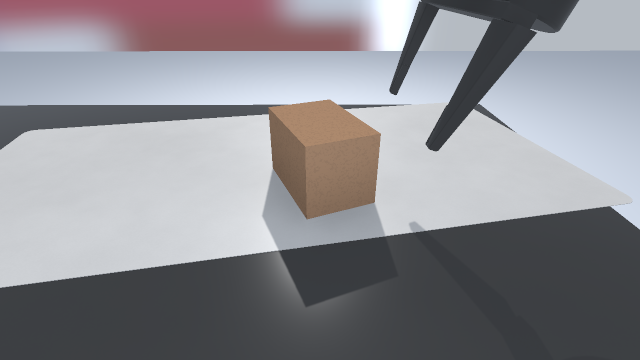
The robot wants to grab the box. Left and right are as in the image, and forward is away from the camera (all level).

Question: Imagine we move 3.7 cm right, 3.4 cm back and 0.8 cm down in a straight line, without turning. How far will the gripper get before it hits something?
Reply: All the way
